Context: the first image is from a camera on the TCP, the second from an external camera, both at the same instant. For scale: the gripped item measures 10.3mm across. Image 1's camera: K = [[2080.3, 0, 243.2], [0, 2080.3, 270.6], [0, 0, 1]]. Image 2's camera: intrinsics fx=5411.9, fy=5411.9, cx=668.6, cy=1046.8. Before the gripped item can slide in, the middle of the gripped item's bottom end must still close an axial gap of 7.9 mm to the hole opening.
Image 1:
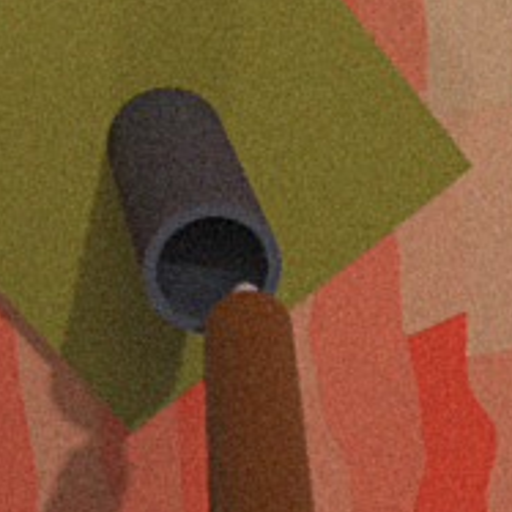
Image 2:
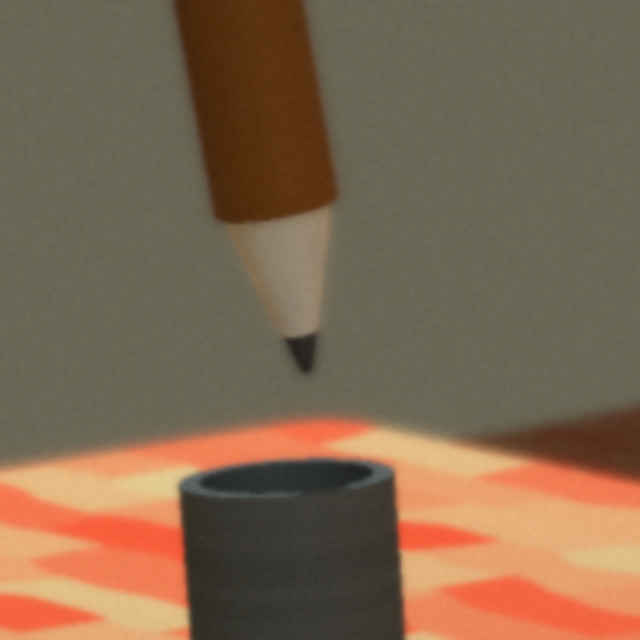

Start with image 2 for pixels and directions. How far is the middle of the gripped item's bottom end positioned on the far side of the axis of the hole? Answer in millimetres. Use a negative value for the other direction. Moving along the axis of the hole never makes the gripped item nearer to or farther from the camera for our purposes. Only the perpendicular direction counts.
2.0

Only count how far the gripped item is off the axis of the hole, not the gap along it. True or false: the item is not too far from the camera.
False

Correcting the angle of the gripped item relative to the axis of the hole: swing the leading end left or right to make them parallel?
left

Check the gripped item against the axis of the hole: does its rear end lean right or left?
left

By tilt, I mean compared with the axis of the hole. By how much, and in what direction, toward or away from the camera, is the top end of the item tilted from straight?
3° toward the camera

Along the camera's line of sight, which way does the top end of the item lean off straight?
Toward the camera

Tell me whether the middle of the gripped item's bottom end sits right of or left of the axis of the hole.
right

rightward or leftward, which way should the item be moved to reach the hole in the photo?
leftward
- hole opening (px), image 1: [212, 269]
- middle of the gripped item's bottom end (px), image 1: [244, 284]
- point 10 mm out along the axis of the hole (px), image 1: [223, 300]
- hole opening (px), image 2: [286, 477]
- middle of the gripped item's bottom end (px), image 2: [307, 373]
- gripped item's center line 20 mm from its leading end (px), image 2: [262, 128]
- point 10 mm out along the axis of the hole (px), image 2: [277, 353]
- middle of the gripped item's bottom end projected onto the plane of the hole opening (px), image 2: [314, 470]
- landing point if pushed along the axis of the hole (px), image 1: [234, 260]
